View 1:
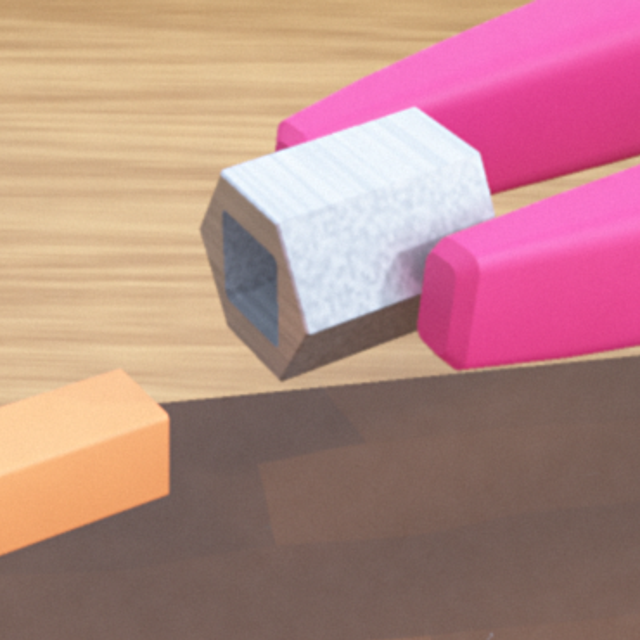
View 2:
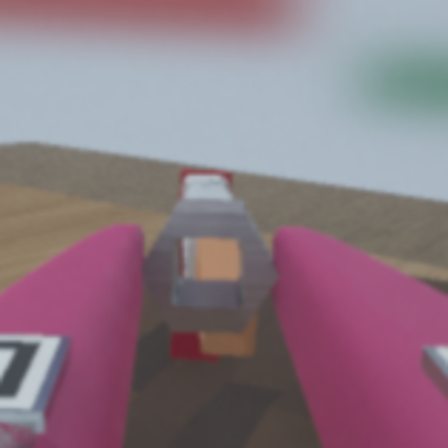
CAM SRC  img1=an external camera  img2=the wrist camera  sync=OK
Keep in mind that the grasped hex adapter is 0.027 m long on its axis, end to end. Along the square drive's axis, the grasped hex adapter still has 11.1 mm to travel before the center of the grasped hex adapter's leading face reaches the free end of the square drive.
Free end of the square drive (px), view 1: (143, 431)
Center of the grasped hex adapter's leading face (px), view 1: (250, 278)
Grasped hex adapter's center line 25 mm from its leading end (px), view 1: (426, 216)
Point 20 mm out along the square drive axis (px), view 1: (274, 386)
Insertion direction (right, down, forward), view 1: [-0.87, 0.29, -0.39]
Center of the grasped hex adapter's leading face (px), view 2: (210, 250)
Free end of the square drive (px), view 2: (229, 330)
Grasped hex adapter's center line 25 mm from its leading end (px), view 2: (207, 271)
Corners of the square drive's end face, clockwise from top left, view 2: (204, 303), (257, 306), (253, 356), (201, 353)
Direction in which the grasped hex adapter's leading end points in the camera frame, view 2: [0.12, -0.14, 0.98]
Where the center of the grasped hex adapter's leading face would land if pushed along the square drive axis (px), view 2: (208, 238)
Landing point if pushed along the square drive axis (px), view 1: (169, 303)
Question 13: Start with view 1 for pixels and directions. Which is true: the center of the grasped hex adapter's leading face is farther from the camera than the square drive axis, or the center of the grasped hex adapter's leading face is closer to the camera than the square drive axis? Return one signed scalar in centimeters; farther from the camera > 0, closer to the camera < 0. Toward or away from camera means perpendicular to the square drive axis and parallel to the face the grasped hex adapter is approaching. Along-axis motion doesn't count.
-1.88
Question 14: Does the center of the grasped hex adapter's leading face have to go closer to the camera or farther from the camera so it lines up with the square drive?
Farther
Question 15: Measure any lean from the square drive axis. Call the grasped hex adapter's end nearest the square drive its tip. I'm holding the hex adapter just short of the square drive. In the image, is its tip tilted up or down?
Down
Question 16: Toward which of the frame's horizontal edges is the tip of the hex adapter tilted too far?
Toward the bottom edge
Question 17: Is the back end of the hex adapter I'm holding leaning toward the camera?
Yes.
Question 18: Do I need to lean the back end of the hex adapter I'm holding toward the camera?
No.
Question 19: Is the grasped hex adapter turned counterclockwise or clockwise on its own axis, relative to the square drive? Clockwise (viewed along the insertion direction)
Counterclockwise
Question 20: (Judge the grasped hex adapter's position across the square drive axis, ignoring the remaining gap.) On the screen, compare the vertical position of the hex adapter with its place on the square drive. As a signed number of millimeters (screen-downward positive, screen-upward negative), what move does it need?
+13.8 mm
